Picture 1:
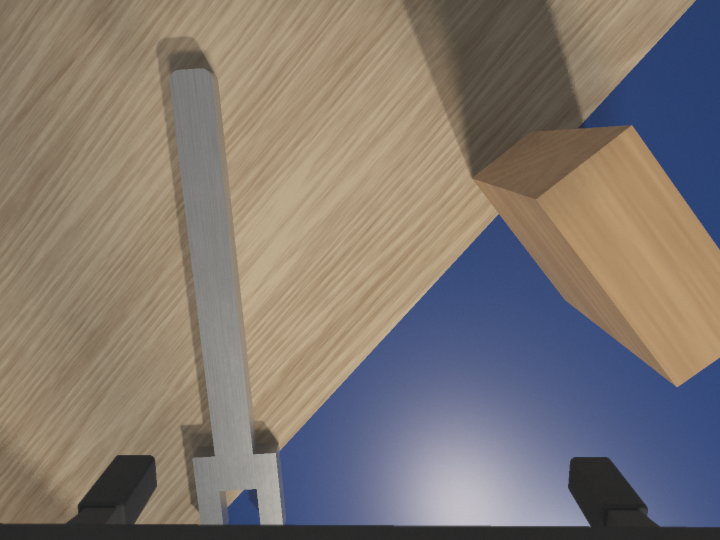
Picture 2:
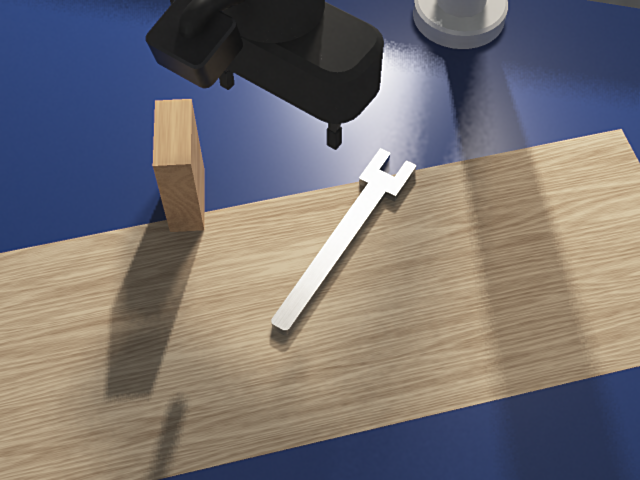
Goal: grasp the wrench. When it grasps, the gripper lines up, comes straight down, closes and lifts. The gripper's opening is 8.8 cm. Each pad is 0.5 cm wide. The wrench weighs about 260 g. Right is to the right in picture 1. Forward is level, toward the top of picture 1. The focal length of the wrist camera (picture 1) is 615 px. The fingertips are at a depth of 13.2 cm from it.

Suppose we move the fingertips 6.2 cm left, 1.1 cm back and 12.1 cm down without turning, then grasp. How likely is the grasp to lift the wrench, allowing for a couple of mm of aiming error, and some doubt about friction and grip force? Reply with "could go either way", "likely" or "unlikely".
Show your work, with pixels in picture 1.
Open fingertips: [105, 342] and [319, 343]
Their height above the table: 0.5 cm
Way in: clear.
The fingers overlap it by 0.5 cm from their tips.
Width at the pads: 1.6 cm
Once gripped, the pads press on it head-on.
Weight: about 260 g
Center of mass: [223, 337], 0.3 cm horizontally from the middle of where it's gripped
The pads can hold that.
Answer: likely

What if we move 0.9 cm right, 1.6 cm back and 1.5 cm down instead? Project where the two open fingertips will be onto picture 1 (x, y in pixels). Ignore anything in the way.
[219, 500] and [583, 502]

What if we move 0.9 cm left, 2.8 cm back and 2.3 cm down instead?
[157, 525] and [496, 527]

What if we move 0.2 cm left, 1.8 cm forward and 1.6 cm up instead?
[109, 427] and [590, 429]

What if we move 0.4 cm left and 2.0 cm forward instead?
[129, 383] and [554, 385]

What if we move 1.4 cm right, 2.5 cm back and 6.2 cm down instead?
[269, 443] and [543, 444]

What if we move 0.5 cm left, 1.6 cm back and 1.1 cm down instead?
[153, 510] and [525, 512]
